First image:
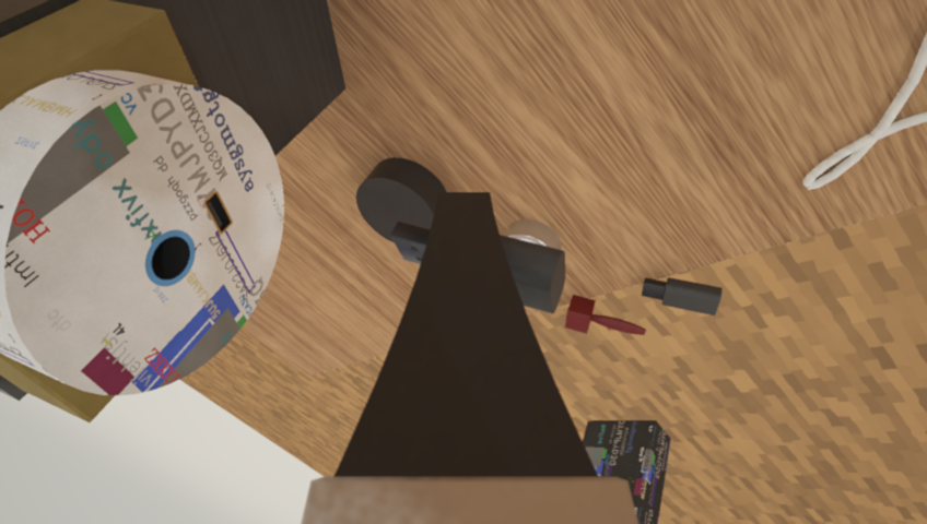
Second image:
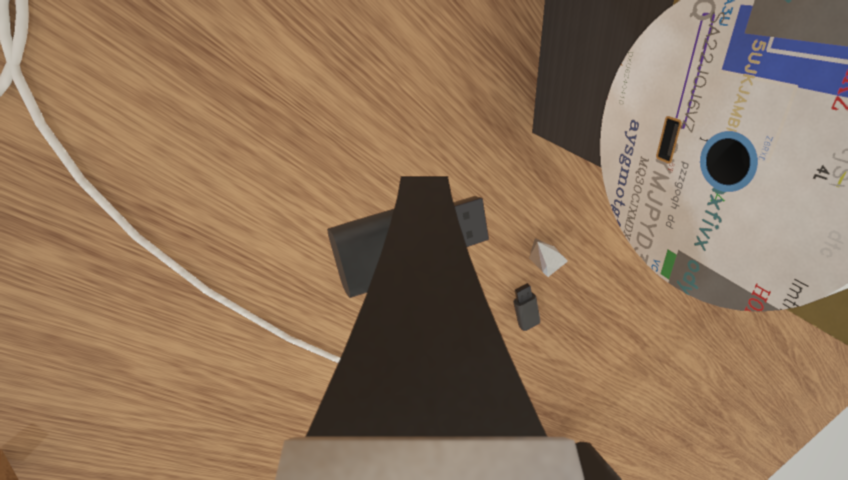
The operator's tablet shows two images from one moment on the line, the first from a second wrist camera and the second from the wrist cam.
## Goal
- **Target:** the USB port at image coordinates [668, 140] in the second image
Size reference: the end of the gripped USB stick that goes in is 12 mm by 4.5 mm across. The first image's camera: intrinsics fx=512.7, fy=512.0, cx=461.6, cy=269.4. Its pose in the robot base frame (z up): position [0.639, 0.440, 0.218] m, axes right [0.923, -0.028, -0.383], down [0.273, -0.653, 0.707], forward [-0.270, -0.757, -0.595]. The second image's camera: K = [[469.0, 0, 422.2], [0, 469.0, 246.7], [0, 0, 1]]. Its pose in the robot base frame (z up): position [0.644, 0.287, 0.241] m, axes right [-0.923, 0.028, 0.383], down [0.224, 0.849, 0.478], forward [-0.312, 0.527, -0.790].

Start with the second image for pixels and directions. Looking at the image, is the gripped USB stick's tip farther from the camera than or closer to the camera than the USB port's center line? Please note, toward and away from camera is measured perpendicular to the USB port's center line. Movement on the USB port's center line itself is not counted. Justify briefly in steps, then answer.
The second image: tip at (482, 217), USB port at (668, 140)
The first image: tip at (400, 241), USB port at (218, 212)
Let g be the gap along the axis, d the offset away from the second image's camera, and s the offset downward in the second image
s ≈ 10.3 mm
In the second image it looks 46.2 mm out along the axis: 0.68 g + 0.73 d - 0.03 s = 46.2
In the first image it looks -6.5 mm across the axis (down is positive): -0.99 d - 0.12 s = -6.5
Solving: g = 62.7 mm, d = 5.3 mm
=> farther

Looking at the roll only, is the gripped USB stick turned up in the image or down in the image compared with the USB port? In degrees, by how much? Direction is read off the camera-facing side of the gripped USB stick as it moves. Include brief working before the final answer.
Across its tip, its midline runs from (479, 196) to (485, 238)
Matched to the USB port, that would run from (482, 197) to (482, 236)
So it's rolled about 15° up in the image
=> 15 degrees up

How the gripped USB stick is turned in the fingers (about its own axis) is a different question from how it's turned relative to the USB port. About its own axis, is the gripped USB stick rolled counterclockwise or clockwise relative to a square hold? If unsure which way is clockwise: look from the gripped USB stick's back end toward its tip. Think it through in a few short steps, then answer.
Across its tip, its midline runs from (479, 196) to (485, 238)
Square in the fingers, that would run from (483, 199) to (481, 234)
So it's rolled about 23° counterclockwise
=> counterclockwise

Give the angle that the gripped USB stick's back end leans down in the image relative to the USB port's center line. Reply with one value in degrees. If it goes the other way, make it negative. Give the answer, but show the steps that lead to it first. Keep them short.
Tip at (482, 217)
30 mm back along its center line: (379, 250)
If it were straight, that would be at (376, 242)
The difference has a component of 8.9 px down in the image
At about 3.97 px/mm, that's 8.9 / 3.97 = 2.2 mm
Its back end leans asin(2.2 / 30) = 4° that way, so its tip points up in the image
=> 4

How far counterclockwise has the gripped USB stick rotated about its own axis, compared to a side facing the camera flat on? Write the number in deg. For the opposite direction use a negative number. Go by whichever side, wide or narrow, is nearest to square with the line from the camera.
-19
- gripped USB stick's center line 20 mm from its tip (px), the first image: (473, 260)
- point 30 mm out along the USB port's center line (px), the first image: (302, 238)
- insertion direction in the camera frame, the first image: [-0.92, -0.27, 0.27]
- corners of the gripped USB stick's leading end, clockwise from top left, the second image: (475, 195), (483, 197), (489, 240), (481, 236)
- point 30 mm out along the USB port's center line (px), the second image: (587, 156)
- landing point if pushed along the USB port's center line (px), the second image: (660, 176)
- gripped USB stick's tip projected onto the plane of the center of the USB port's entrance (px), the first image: (201, 183)

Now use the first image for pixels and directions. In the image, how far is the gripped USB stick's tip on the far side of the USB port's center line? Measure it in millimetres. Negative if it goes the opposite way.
-9.4
